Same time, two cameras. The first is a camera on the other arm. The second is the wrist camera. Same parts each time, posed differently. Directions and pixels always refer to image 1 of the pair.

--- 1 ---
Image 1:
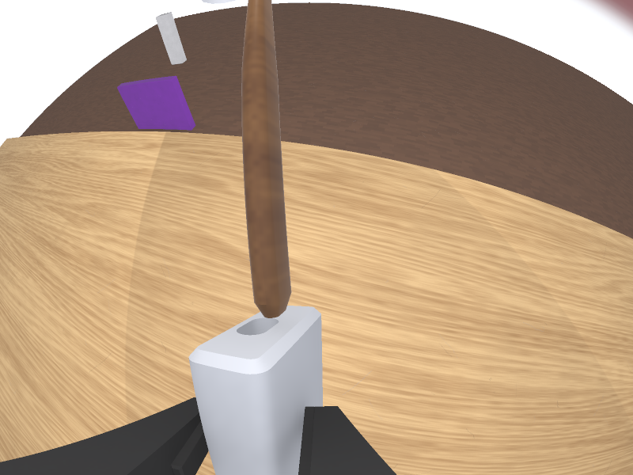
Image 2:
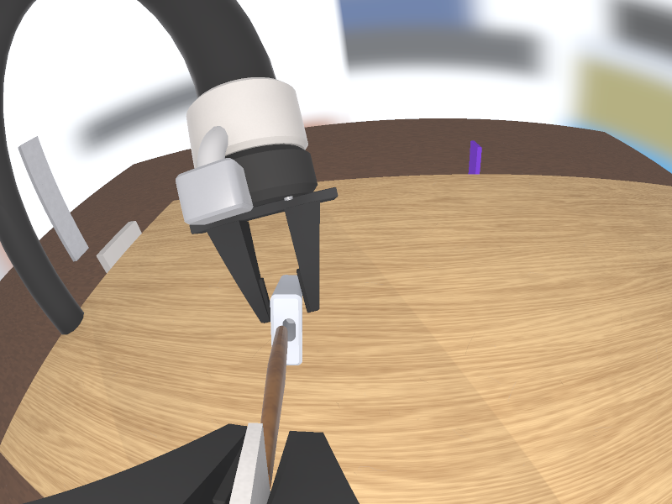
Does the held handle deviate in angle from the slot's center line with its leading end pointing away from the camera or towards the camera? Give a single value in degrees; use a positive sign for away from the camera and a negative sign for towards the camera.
3.0
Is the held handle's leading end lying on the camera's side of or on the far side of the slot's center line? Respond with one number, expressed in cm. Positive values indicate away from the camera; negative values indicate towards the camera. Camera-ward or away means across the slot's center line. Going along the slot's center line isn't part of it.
0.0
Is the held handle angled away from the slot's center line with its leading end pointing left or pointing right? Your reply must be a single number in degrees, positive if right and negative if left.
3.1
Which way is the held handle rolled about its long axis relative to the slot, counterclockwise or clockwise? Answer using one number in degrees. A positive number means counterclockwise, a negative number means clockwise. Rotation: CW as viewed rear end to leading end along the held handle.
0.0
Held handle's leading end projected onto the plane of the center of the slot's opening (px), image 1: (275, 324)
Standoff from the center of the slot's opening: 0.3 cm

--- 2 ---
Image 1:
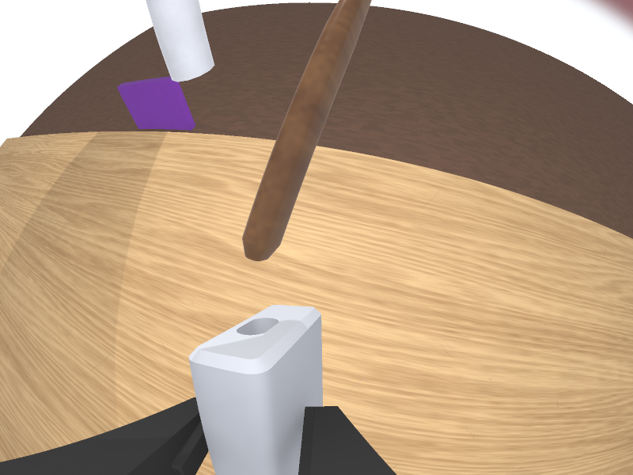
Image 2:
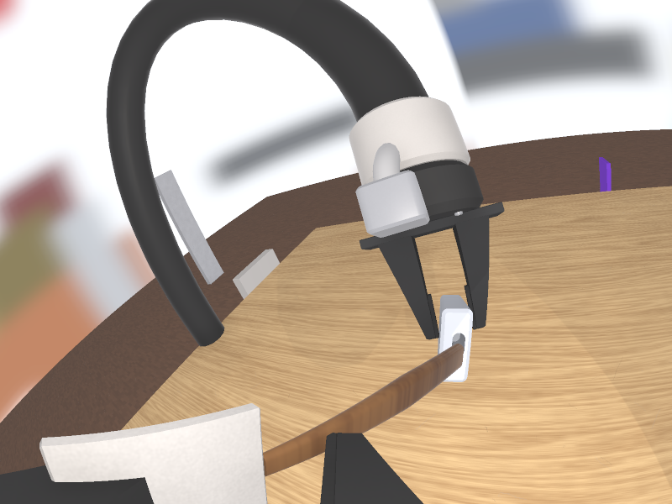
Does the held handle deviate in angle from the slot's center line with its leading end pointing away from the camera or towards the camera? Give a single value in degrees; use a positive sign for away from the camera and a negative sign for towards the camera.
12.0
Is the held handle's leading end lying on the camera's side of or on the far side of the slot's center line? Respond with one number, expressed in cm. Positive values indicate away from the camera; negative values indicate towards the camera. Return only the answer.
0.0
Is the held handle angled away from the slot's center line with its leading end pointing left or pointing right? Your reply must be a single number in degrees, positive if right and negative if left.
-19.4
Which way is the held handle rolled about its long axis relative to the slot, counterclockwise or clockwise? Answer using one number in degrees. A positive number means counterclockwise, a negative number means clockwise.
0.0
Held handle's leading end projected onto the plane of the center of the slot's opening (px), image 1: (260, 325)
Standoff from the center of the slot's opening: 1.6 cm

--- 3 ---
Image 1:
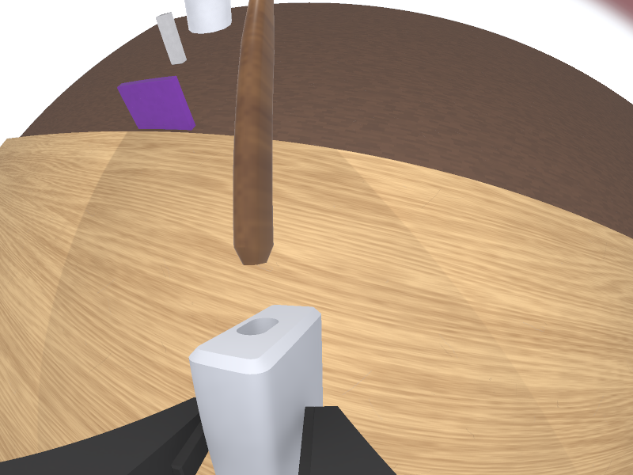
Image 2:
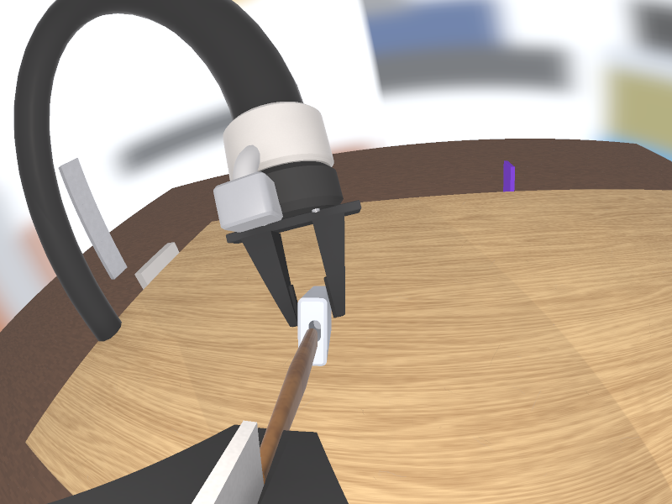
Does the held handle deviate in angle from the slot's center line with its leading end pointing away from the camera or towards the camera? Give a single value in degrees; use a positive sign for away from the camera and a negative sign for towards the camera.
0.0
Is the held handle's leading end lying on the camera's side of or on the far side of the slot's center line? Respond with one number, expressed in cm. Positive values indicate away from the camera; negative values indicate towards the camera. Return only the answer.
0.0
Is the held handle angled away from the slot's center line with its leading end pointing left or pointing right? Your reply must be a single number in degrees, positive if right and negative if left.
0.0
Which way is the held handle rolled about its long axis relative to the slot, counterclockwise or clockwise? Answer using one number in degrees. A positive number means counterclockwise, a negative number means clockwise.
0.0
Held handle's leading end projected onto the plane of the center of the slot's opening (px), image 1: (258, 325)
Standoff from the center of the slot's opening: 1.5 cm

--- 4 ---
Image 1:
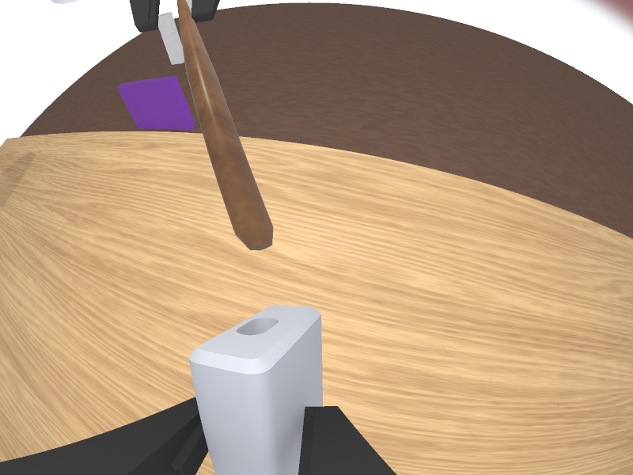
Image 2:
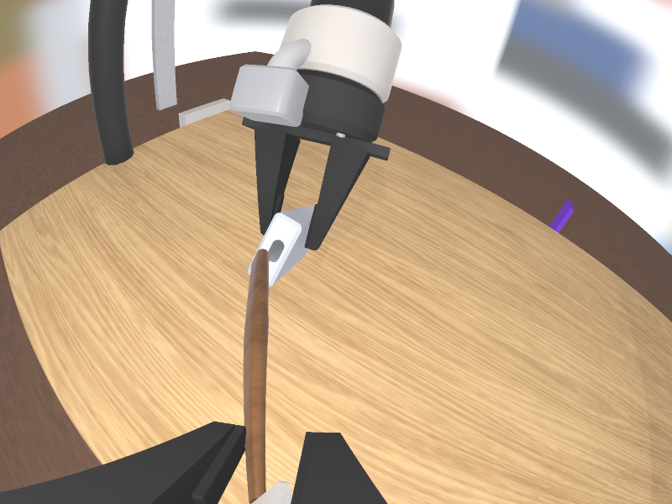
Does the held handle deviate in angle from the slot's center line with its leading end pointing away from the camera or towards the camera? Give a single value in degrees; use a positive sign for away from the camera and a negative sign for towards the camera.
-14.8
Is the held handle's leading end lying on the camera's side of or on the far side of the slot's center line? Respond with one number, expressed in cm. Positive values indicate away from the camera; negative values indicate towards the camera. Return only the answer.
-0.1
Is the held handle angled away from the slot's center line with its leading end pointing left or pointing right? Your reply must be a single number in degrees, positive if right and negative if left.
19.0
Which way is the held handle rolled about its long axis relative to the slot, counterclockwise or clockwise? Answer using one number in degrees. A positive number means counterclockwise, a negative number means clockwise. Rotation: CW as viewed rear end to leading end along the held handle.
0.5
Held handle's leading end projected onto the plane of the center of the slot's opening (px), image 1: (265, 326)
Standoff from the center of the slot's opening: 1.9 cm
